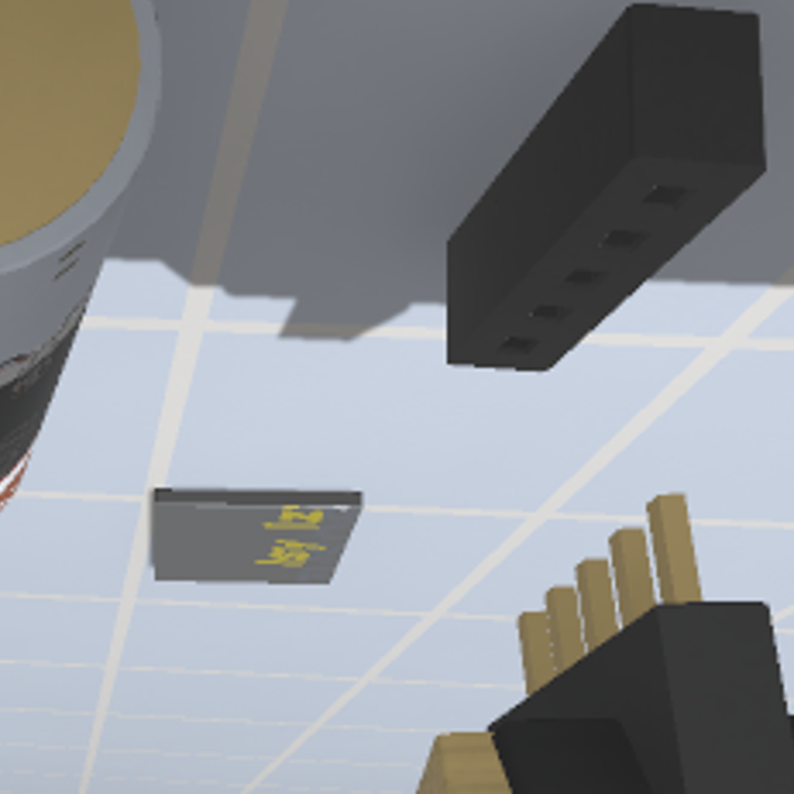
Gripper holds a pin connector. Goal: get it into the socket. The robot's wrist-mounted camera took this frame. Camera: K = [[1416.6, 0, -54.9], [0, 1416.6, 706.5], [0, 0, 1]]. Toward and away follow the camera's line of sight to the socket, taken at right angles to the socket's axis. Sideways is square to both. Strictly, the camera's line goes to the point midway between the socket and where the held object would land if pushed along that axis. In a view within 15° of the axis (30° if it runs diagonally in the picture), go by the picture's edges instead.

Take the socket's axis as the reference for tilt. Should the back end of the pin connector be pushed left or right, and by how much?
Left, 6.1°
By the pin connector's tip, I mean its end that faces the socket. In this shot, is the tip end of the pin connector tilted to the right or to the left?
It's tilted to the left.
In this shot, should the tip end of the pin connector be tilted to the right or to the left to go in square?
It should be tilted to the right.
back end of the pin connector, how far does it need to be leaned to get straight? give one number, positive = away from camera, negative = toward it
+2.2°
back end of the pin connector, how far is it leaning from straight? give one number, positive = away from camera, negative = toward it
-2.2°
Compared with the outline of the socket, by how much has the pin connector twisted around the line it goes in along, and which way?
Anticlockwise, 3.6°.
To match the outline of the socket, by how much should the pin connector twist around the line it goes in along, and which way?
Clockwise, 3.6°.
